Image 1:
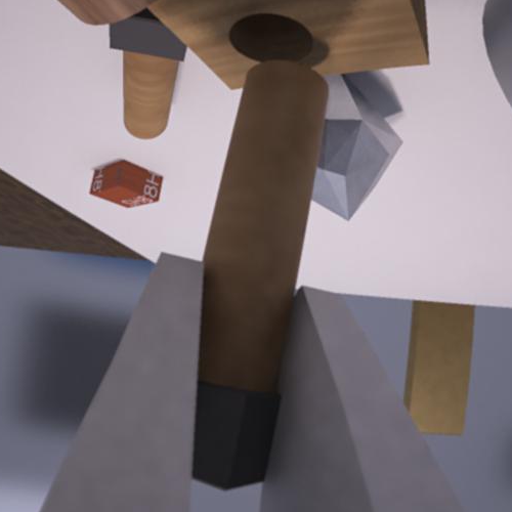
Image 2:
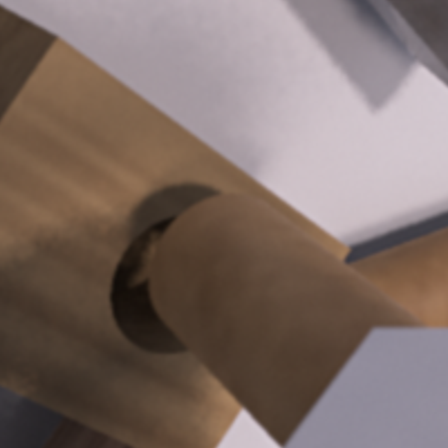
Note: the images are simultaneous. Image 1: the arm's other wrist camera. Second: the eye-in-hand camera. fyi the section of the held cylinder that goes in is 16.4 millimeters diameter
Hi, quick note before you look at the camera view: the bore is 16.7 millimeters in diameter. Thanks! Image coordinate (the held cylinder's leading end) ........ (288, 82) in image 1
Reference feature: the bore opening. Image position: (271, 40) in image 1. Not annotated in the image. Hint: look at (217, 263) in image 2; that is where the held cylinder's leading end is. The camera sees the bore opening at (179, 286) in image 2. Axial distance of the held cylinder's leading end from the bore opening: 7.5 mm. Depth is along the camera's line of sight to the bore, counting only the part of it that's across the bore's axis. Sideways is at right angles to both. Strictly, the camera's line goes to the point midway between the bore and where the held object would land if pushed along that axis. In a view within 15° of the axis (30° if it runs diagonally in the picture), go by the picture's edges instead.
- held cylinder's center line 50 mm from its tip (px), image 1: (235, 341)
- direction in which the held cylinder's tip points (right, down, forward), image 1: [0.19, -0.96, 0.21]
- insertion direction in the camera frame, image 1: [0.13, -0.97, 0.20]
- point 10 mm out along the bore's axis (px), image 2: (216, 319)
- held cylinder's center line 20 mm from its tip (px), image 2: (313, 351)
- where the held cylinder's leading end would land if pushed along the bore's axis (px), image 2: (188, 240)
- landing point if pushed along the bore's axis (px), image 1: (291, 52)
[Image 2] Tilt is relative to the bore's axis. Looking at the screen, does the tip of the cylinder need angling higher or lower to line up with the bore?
Lower
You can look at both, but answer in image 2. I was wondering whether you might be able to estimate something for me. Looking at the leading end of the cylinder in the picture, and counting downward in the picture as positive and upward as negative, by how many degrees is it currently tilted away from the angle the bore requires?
-2°
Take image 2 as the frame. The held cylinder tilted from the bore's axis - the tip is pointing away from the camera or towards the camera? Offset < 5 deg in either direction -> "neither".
neither
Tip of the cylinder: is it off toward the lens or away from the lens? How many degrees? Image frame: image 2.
Toward the lens, 4°
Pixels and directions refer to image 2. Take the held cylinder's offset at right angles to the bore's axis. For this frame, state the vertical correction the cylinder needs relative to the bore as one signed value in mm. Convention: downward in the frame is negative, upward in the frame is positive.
-4 mm
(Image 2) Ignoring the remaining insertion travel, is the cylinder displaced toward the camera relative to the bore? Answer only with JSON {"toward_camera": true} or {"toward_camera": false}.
{"toward_camera": true}
